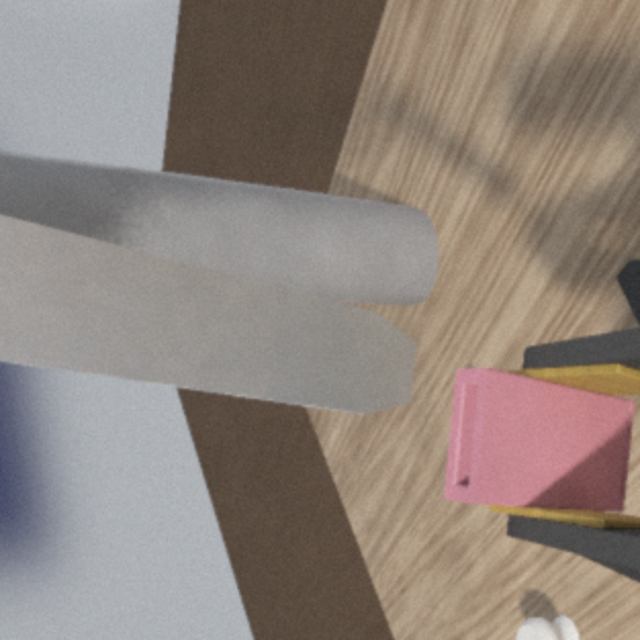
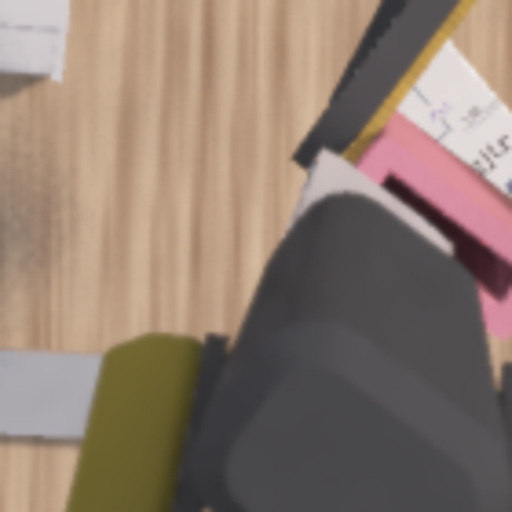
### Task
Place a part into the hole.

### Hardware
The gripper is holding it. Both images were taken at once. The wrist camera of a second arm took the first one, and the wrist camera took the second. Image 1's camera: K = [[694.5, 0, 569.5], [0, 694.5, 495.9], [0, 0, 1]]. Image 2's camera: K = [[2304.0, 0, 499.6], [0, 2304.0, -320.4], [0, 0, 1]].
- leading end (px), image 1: [412, 372]
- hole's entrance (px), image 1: [465, 435]
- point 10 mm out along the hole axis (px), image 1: [418, 428]
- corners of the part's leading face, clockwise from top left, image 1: [413, 342], [416, 341], [411, 402], [408, 402]
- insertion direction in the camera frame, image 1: [0.72, 0.05, 0.69]
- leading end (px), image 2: [382, 194]
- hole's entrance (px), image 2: [444, 238]
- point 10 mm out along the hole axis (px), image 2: [445, 251]
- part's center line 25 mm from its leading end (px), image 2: [378, 227]
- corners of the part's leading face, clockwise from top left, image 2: [346, 161], [424, 219], [418, 227], [340, 169]
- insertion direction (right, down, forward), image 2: [-0.04, 0.10, 0.99]
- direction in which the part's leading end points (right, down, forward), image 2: [-0.04, 0.10, 0.99]
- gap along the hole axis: 12.9 mm
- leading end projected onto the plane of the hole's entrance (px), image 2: [383, 179]
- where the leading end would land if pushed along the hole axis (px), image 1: [473, 384]

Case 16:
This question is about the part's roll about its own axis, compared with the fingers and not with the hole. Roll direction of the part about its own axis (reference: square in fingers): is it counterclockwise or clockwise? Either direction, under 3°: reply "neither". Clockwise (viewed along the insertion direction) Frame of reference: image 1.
clockwise
